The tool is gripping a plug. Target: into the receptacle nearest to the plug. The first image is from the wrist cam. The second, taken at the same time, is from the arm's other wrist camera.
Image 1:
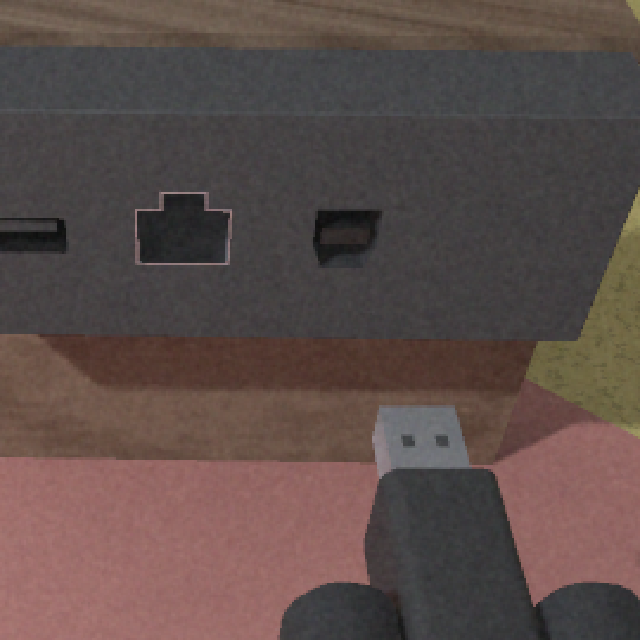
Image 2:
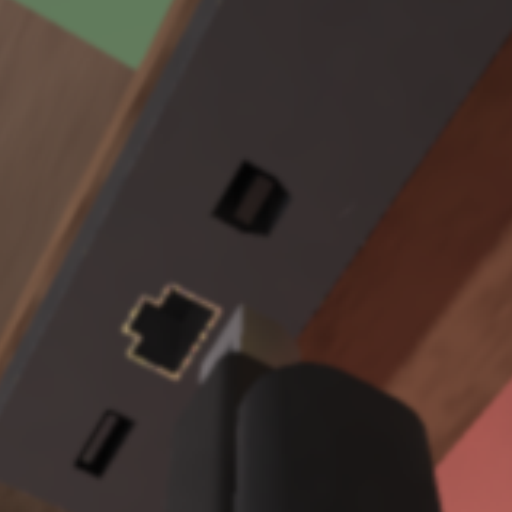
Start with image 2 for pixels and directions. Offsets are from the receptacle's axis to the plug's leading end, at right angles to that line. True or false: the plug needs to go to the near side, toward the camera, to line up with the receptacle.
False
